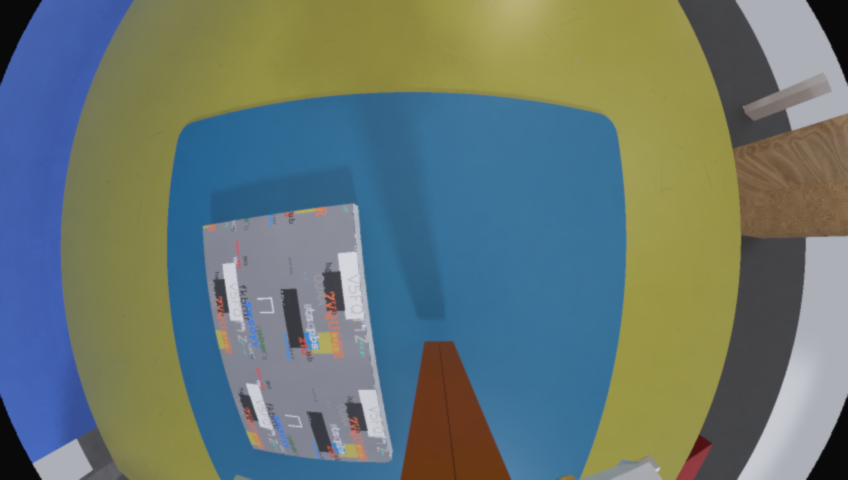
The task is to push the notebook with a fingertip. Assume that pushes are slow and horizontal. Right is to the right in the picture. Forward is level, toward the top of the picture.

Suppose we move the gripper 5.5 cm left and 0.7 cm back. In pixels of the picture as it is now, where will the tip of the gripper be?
(318, 354)

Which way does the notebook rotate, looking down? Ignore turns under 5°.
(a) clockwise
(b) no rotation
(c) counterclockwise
b

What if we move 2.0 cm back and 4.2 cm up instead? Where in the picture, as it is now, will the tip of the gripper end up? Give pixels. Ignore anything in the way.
(445, 442)
